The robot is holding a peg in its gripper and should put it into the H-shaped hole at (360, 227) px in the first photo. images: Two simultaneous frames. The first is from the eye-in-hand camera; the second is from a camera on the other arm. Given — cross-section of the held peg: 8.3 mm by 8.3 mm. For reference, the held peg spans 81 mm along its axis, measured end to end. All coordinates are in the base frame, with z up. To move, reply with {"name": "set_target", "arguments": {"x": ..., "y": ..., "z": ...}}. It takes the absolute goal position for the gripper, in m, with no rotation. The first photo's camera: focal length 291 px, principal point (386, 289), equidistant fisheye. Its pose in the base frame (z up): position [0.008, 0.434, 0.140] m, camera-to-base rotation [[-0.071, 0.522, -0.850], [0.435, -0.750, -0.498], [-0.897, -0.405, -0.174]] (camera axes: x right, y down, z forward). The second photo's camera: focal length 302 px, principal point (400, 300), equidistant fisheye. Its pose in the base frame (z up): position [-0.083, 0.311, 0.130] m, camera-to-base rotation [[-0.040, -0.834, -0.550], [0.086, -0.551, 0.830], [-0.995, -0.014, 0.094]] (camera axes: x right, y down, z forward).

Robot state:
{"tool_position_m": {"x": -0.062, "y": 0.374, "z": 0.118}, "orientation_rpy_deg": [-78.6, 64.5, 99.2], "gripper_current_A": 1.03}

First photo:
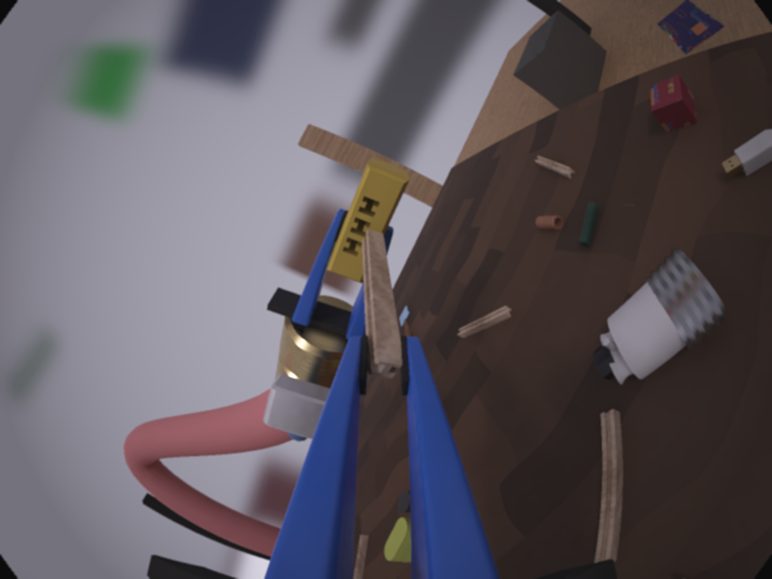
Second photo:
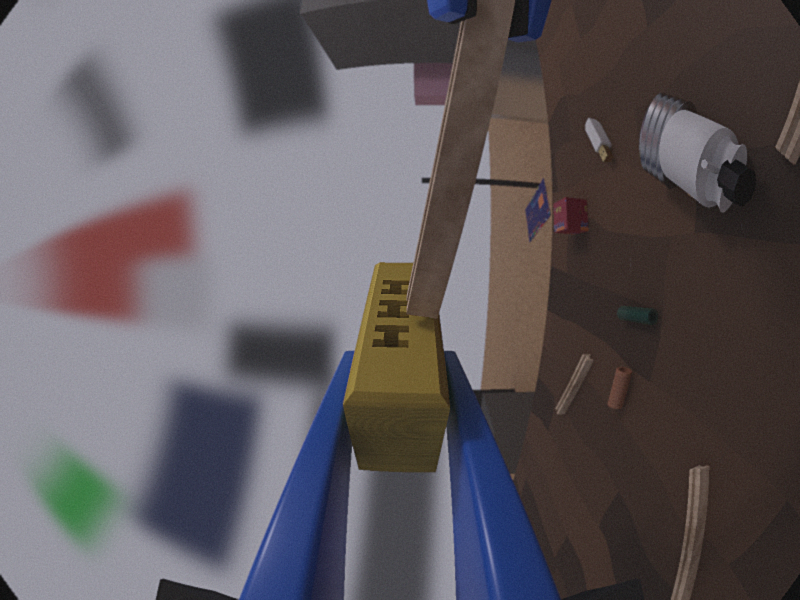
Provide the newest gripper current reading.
1.03 A
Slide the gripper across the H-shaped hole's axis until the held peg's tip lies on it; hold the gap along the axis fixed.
{"name": "set_target", "arguments": {"x": -0.062, "y": 0.376, "z": 0.126}}
